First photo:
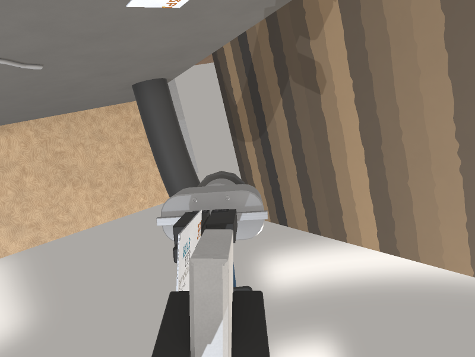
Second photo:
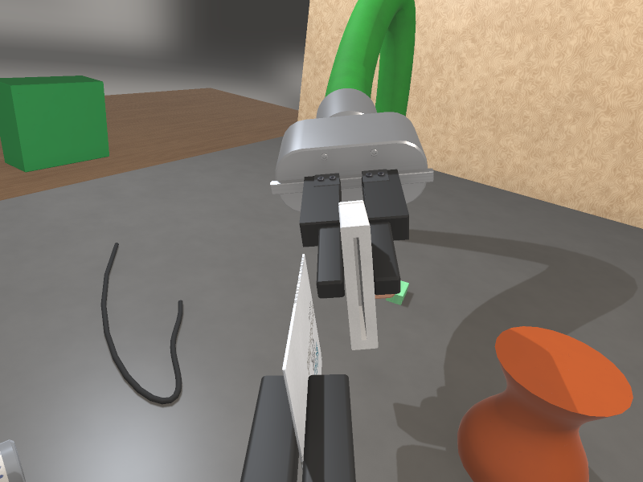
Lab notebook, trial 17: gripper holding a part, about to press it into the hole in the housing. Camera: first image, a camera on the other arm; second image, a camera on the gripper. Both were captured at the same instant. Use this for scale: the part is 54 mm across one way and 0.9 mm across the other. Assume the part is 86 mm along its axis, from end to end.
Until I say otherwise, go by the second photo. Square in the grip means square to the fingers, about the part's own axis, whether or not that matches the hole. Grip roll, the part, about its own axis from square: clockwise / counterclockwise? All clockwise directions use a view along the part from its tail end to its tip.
Counterclockwise
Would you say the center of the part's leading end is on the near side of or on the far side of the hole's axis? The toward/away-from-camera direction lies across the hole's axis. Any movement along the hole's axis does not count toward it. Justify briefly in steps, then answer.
Tip at (312, 308), hole at (360, 291)
Gap along the axis ≈ 12.6 mm
Pushed straight in, it lands at (313, 295)
Its miss has a component of 2.2 px to the far side
Scale that way ≈ 1.84 px/mm
Offset = 2.2 / 1.84 = 1.2 mm
Answer: Far side
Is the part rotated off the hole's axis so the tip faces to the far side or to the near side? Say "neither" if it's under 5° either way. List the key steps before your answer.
If it were straight, the part would be seen about 30° from end-on
It's seen about 28° from end-on
Its tail end leans 30 - 28 = 2° to the near side, so its tip points to the far side
Answer: neither
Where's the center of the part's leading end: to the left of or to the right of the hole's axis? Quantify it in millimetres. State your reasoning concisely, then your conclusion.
Tip at (312, 308), hole at (360, 291)
Gap along the axis ≈ 12.6 mm
Pushed straight in, it lands at (313, 295)
Its miss has a component of 47.0 px left
Scale that way ≈ 2.07 px/mm
Offset = 47.0 / 2.07 = 22.7 mm
Answer: 22.7 mm left
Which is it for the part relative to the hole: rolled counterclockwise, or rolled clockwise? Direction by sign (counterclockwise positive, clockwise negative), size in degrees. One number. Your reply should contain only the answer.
2
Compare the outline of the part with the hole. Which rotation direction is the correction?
Clockwise
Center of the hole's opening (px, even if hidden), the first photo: (219, 298)
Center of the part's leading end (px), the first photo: (177, 286)
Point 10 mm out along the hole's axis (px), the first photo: (220, 289)
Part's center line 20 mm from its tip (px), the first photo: (184, 273)
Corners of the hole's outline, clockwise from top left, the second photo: (353, 237), (358, 237), (366, 339), (361, 340)
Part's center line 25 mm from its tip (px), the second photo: (310, 336)
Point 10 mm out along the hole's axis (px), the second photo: (361, 301)
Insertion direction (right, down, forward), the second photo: [0.01, -0.37, 0.93]
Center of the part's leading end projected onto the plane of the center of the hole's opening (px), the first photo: (171, 297)
